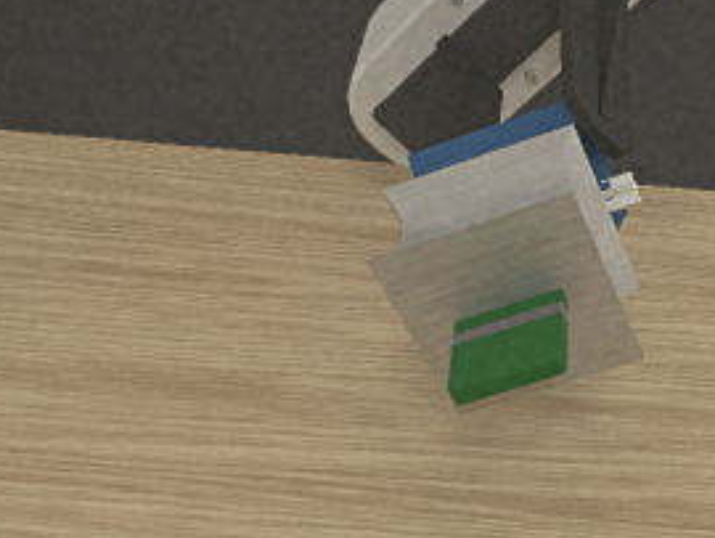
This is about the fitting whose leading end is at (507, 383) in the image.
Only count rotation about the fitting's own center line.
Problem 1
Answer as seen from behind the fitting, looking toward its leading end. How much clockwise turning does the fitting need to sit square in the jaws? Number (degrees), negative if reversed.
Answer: +21.8
